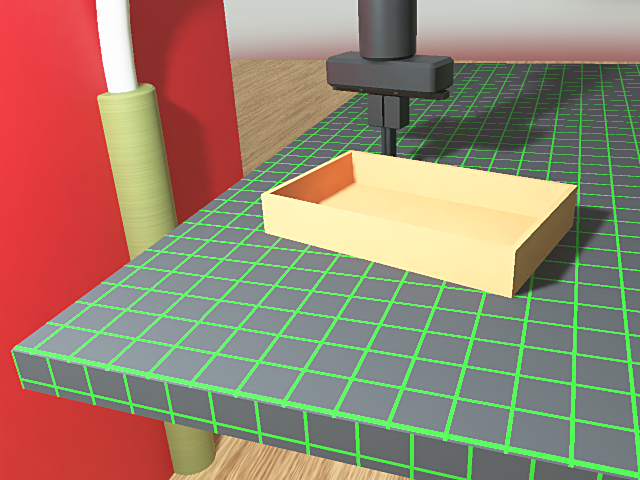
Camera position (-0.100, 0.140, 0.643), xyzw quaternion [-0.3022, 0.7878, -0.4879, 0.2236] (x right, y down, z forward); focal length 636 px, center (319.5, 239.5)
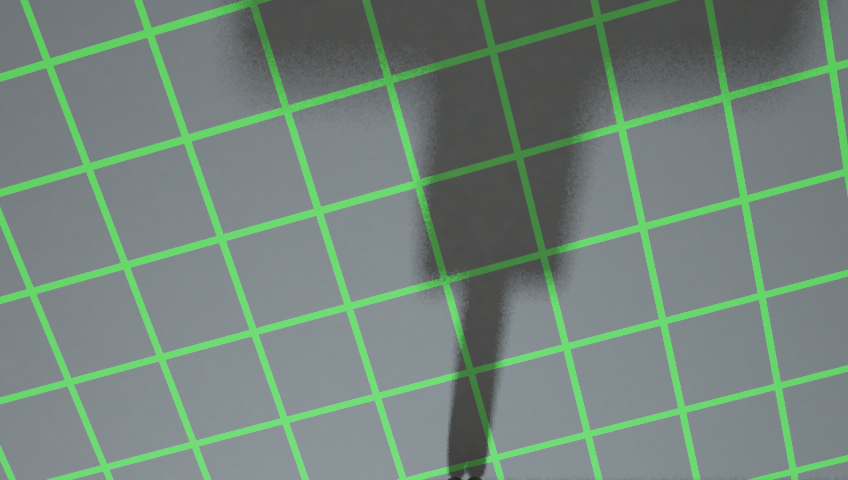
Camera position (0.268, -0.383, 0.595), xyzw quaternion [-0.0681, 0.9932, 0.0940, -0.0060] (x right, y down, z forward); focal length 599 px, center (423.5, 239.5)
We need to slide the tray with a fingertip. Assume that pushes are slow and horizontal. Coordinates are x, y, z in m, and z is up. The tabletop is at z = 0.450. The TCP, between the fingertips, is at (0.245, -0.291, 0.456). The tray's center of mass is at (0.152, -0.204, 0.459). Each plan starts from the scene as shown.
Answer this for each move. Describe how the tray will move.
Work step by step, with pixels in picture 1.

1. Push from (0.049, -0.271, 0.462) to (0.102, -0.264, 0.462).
Center of mass: (415, 217)
Path: (597, 217) to (520, 204)
Looking along the push, its line passes 0.052 m right of the center of mass.
Pushing on the right turns it counterclockwise.
Answer: It slides, and turns counterclockwise by about 10° (seen from above).

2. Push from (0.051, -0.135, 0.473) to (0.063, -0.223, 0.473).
Center of mass: (415, 217)
Path: (489, 279) to (546, 221)
Looking along the push, its line passes 0.091 m right of the center of mass.
Pushing on the right turns it counterclockwise.
Answer: It slides, and turns counterclockwise by about 25° (seen from above).

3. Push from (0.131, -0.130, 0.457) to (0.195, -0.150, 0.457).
Center of mass: (415, 217)
Path: (371, 265) to (320, 229)
Looking along the push, its line passes 0.065 m left of the center of mass.
Pushing on the left turns it clockwise.
Answer: It slides, and turns clockwise by about 10° (seen from above).

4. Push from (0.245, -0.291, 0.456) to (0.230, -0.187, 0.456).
Center of mass: (415, 217)
Path: (389, 166) to (320, 205)
Looking along the push, its line passes 0.080 m right of the center of mass.
Pushing on the right turns it counterclockwise.
Answer: It slides, and turns counterclockwise by about 25° (seen from above).

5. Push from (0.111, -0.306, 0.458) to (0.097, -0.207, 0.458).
Center of mass: (415, 217)
Path: (535, 190) to (484, 237)
Looking along the push, its line passes 0.055 m left of the center of mass.
Pushing on the left turns it clockwise.
Answer: It slides, and turns clockwise by about 30° (seen from above).

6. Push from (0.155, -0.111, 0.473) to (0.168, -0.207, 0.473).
Center of mass: (415, 217)
Path: (322, 243) to (399, 193)
Looking along the push, its line passes 0.016 m left of the center of mass.
Pushing on the left turns it clockwise.
Answer: It slides, and turns clockwise by about 15° (seen from above).
